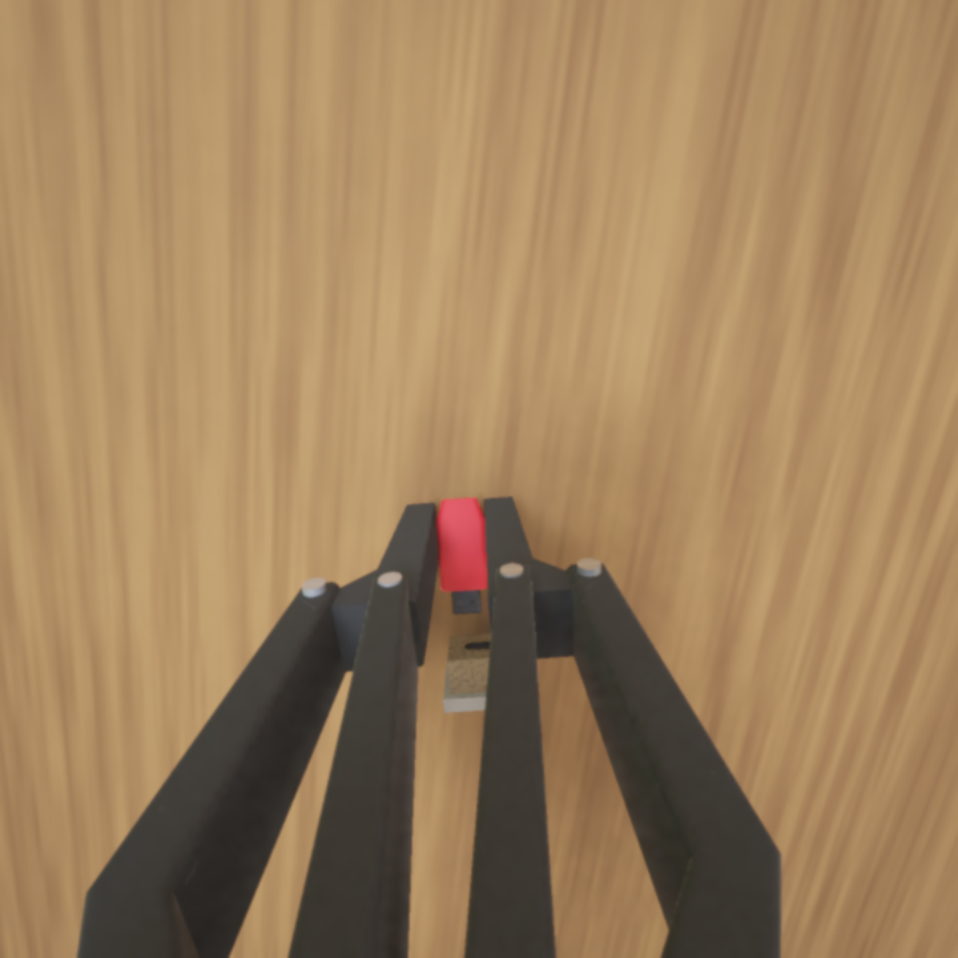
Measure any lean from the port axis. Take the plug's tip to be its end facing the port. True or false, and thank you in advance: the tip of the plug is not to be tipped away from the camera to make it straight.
False
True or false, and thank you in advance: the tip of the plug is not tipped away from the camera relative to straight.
True
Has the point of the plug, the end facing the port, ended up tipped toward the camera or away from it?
Toward the camera
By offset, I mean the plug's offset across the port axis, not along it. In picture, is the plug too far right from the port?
No
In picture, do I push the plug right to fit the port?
Yes
